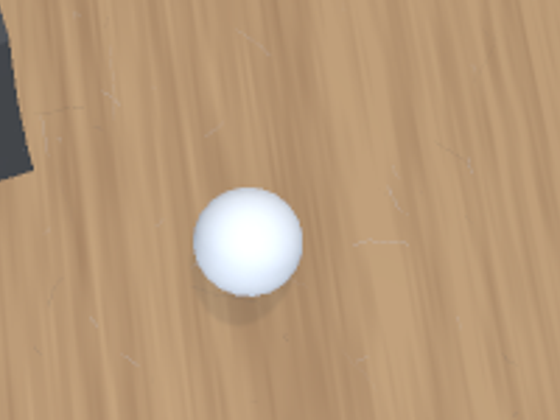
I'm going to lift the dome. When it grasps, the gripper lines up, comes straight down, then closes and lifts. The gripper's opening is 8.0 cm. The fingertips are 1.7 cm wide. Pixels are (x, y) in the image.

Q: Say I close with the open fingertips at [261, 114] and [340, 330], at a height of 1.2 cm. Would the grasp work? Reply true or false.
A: false
